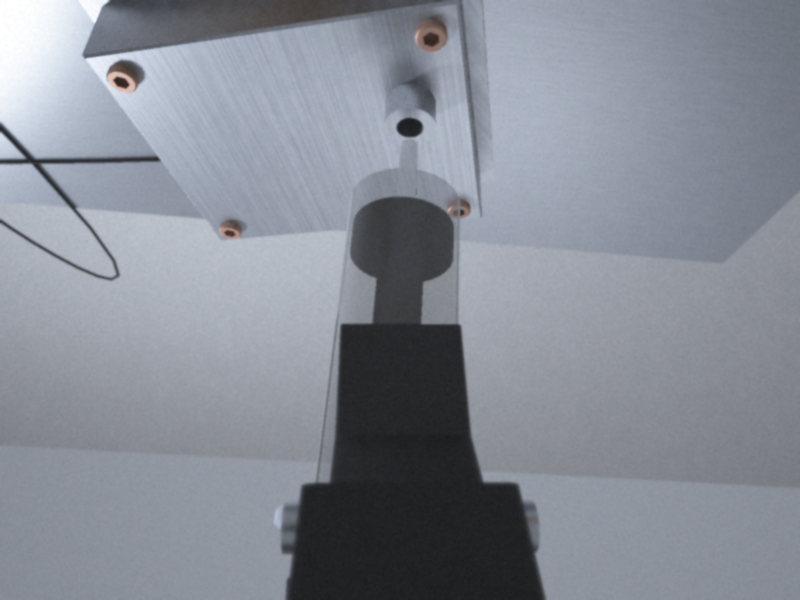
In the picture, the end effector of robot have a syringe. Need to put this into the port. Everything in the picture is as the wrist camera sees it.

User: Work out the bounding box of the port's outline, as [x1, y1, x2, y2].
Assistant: [396, 117, 423, 137]
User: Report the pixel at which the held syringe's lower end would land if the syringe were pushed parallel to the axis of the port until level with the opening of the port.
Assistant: (409, 127)
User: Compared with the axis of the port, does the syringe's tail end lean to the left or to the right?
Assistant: Left
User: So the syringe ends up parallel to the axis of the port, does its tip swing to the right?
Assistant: No
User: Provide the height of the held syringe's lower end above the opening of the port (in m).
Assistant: 0.0046 m
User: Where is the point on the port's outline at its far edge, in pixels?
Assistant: (409, 137)
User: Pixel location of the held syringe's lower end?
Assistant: (409, 144)
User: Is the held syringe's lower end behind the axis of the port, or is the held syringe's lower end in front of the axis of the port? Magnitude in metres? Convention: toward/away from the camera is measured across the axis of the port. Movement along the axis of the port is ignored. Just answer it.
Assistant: In front, 0.0001 m
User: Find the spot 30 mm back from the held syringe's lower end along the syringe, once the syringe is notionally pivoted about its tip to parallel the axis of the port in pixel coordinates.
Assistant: (406, 276)
